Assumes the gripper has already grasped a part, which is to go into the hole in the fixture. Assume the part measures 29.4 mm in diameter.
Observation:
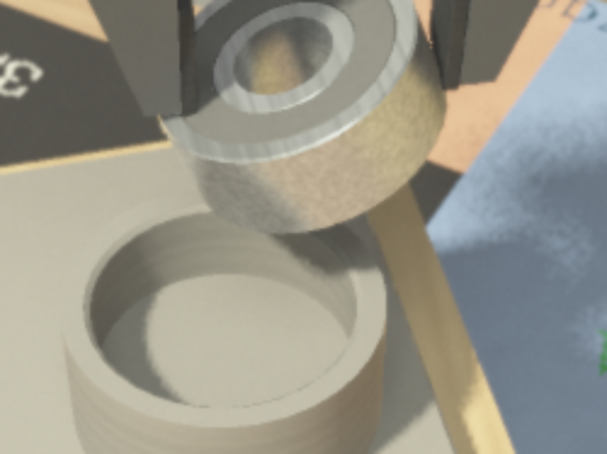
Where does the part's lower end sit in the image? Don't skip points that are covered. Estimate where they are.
(317, 129)
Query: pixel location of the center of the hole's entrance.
(223, 300)
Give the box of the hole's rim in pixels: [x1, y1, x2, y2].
[89, 207, 356, 402]
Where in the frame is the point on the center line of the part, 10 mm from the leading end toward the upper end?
(286, 64)
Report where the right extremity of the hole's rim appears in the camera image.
(356, 299)
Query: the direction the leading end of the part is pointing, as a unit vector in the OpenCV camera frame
[0.33, 0.55, 0.76]
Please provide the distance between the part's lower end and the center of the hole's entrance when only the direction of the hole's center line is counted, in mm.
15.1 mm
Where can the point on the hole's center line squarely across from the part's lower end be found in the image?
(219, 203)
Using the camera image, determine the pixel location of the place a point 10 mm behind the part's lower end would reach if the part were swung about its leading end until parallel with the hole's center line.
(318, 57)
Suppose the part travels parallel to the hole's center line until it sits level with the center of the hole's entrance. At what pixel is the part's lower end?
(316, 228)
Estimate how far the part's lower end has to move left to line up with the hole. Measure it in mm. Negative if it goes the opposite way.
10.7
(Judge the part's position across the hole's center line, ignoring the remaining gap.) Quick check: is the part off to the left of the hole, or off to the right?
It's off to the right.
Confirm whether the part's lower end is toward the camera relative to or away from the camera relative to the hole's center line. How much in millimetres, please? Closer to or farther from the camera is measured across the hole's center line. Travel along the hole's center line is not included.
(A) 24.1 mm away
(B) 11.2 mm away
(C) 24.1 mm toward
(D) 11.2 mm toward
B
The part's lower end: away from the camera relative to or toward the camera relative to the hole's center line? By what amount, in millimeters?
away, 11.2 mm
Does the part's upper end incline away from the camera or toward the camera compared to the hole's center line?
toward
